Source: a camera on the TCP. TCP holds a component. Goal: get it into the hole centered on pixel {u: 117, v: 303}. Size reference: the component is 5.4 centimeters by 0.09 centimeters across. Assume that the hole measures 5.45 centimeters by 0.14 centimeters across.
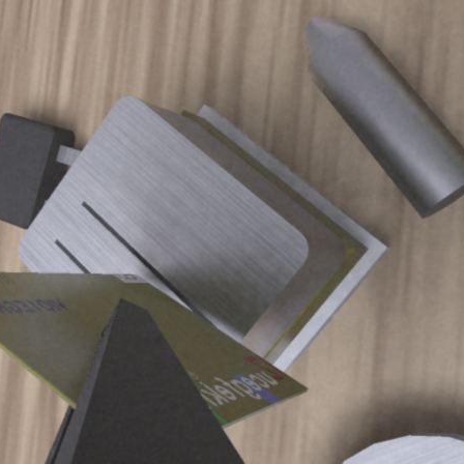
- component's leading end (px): (216, 329)
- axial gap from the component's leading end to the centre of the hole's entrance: 3 mm
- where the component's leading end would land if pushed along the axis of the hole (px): (220, 328)
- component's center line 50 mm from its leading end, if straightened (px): (123, 348)
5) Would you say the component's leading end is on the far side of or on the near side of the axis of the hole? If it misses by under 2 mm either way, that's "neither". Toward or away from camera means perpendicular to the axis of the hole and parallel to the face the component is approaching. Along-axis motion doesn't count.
near side
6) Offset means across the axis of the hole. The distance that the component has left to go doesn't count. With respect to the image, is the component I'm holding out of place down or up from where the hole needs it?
down
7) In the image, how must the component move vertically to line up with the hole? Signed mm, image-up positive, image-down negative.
+11 mm
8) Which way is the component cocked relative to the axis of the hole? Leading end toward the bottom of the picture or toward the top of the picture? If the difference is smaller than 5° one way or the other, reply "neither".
neither
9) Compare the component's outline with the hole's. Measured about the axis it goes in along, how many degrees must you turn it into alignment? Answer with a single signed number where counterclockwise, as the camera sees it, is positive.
-11 degrees
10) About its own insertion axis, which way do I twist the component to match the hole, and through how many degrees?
Clockwise, through 11 degrees.
